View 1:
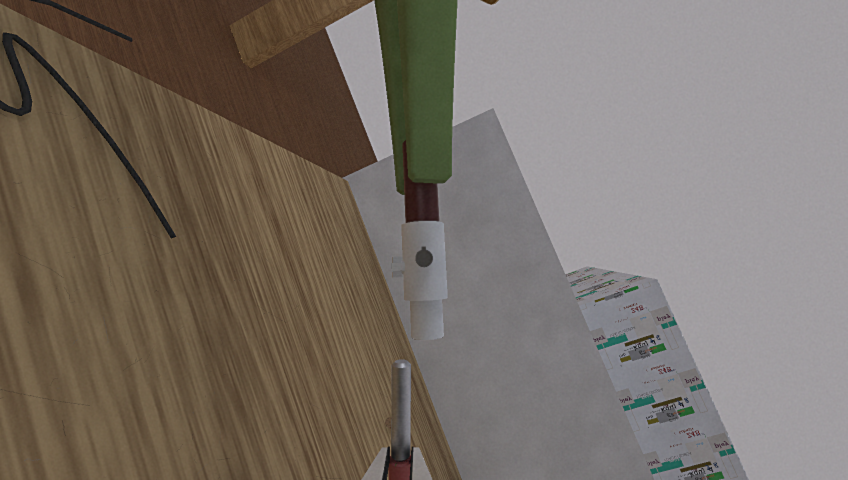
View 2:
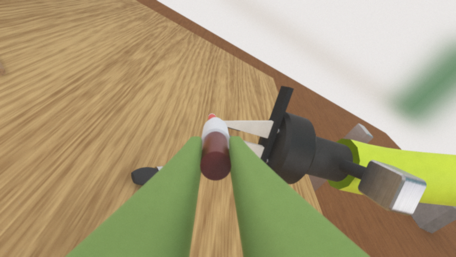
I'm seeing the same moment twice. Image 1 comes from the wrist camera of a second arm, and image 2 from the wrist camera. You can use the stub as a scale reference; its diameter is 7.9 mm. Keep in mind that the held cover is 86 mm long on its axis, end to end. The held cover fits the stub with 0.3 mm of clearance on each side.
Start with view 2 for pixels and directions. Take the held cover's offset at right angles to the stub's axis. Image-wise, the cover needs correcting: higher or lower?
Lower
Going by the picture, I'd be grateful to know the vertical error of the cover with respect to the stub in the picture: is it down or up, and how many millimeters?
Up, 11.4 mm
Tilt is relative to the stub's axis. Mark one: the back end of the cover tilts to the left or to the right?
left
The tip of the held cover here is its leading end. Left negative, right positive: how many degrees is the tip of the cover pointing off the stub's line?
2°
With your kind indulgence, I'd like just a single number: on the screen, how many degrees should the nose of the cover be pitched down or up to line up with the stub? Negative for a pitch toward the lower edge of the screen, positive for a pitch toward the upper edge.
-2°
